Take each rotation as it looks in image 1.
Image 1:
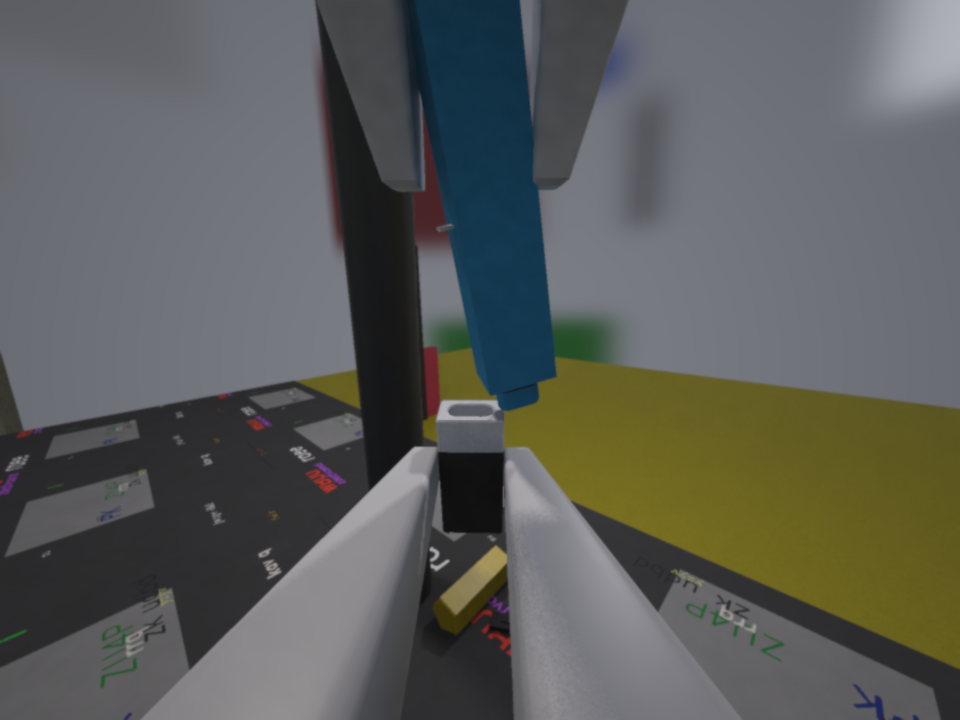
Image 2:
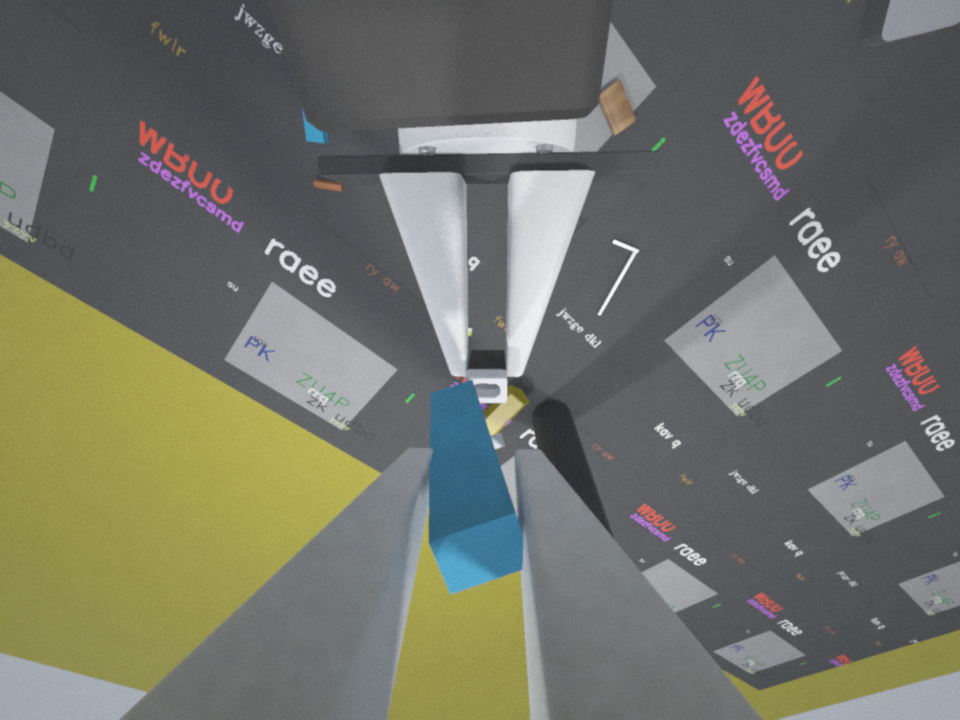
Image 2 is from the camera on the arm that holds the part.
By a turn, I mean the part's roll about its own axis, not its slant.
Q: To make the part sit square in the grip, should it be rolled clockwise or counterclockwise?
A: Clockwise
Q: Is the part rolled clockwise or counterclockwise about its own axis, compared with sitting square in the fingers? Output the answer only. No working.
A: Counterclockwise
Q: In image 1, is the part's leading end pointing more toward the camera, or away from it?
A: Away
